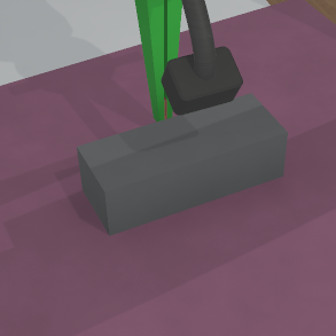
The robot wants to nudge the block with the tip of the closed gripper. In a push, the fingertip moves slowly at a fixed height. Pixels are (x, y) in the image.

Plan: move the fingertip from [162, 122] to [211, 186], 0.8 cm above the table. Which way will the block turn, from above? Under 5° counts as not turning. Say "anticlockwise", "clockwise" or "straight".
clockwise
